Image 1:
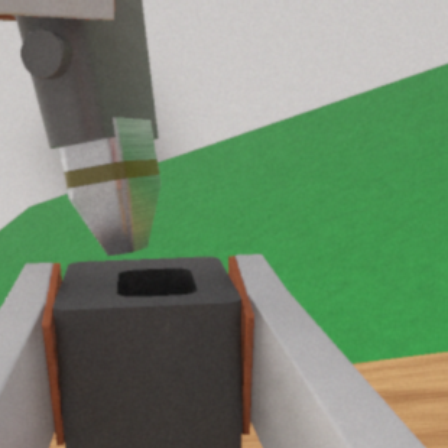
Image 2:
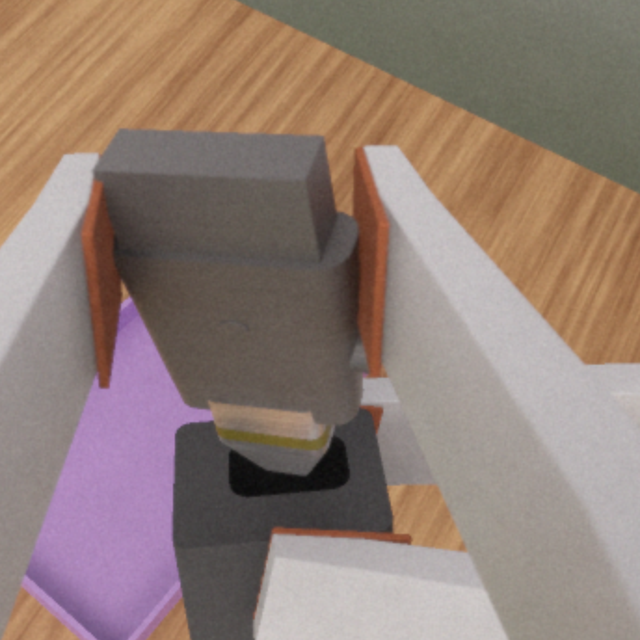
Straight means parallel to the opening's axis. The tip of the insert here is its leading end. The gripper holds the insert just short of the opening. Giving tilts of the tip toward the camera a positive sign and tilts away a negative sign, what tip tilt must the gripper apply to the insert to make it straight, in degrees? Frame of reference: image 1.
-7°

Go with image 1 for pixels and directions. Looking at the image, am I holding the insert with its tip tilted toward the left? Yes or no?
No

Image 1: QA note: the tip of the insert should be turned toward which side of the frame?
Left

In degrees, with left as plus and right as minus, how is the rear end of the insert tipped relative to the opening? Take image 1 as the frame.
+8°

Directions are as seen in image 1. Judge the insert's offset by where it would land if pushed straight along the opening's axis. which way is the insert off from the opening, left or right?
left
